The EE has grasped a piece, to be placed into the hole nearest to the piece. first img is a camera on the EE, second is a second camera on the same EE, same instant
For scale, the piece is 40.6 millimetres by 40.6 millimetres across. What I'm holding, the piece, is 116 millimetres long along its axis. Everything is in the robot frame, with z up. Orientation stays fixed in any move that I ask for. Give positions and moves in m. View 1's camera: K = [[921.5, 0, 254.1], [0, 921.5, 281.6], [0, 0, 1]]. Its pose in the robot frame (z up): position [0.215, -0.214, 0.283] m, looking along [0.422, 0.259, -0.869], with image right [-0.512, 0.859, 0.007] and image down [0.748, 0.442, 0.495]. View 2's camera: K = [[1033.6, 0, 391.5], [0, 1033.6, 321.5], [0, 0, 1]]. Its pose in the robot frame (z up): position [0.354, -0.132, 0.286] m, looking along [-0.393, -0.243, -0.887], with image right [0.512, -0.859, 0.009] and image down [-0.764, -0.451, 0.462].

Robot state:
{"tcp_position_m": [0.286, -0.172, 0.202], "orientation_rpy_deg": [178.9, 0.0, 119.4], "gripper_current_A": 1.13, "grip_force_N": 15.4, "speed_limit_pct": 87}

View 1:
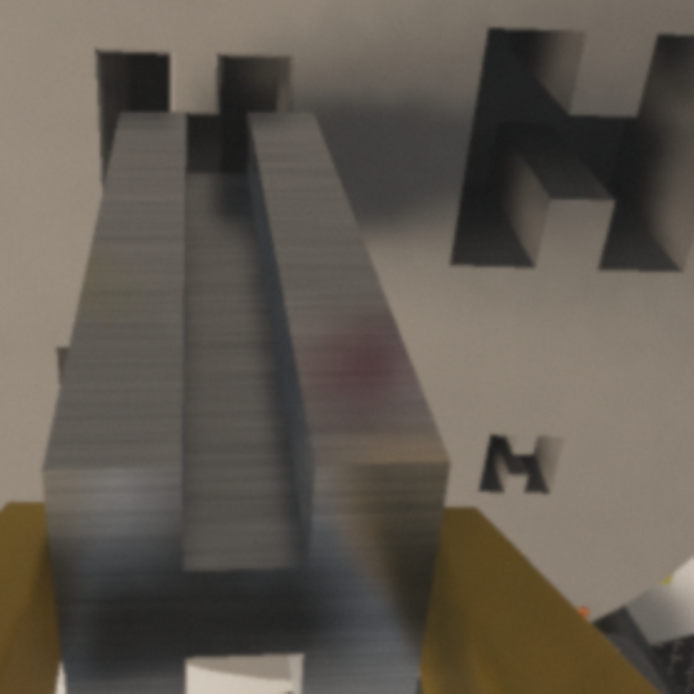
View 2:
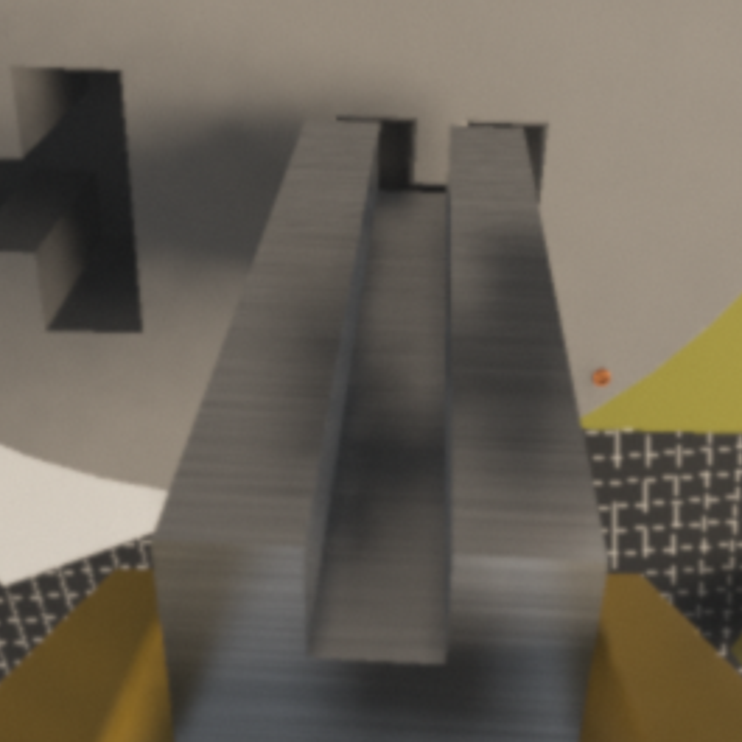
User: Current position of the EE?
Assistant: [0.286, -0.172, 0.202]
